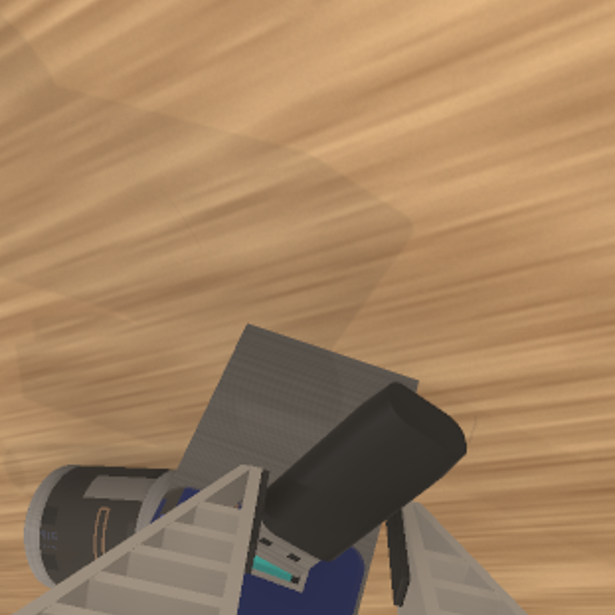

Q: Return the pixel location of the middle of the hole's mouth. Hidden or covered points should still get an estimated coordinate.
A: (264, 560)

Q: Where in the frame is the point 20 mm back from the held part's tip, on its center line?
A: (337, 493)

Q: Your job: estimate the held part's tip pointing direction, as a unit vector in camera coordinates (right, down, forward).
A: [-0.59, 0.61, 0.52]

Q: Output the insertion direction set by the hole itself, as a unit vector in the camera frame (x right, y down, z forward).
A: [-0.13, 0.65, 0.74]

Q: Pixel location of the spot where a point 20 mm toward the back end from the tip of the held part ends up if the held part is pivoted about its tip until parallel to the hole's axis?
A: (282, 493)

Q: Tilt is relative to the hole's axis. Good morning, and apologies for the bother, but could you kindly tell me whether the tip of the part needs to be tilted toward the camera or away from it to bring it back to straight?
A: Away

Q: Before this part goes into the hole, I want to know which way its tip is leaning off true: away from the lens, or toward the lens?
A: Toward the lens

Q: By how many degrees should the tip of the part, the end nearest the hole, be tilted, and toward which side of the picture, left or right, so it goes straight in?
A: 26° to the right

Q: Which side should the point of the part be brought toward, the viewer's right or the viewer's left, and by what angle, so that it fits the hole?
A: The viewer's right, 26°

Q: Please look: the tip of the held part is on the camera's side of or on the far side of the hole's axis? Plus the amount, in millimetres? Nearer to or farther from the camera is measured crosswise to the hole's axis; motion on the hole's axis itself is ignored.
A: 0 mm

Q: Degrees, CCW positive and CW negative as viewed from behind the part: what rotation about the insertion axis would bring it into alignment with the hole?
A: -9°

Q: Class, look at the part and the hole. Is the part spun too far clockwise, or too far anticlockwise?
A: anticlockwise
